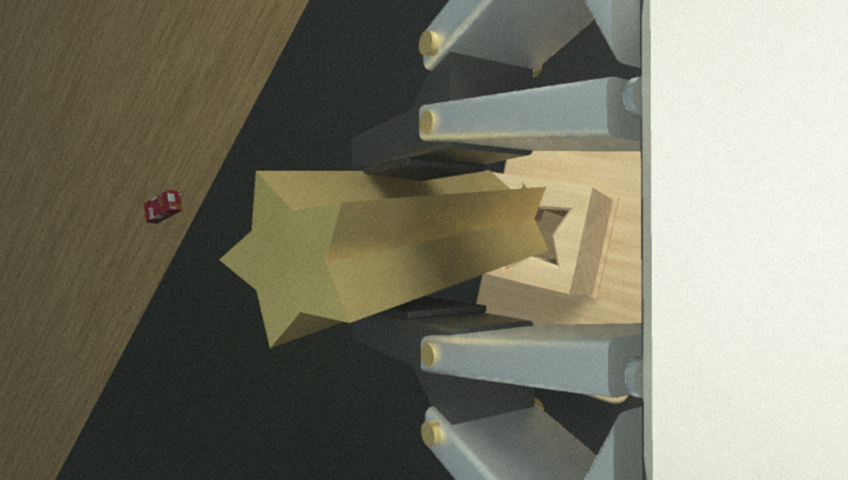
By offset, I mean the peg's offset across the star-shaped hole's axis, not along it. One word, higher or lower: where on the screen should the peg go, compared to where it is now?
lower

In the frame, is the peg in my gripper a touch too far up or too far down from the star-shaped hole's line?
up

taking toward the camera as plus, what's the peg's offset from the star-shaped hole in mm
+3.9 mm

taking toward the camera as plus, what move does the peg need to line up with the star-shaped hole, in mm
-3.9 mm

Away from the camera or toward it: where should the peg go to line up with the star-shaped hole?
Away from it

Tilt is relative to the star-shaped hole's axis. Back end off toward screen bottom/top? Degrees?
Toward screen bottom, 10°

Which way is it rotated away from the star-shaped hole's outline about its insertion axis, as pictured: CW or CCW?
CCW

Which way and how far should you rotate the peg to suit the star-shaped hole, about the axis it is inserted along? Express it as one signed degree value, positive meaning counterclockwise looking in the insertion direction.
-11°

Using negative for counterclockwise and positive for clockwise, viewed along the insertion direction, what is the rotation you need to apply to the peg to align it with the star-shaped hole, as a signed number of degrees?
+11°
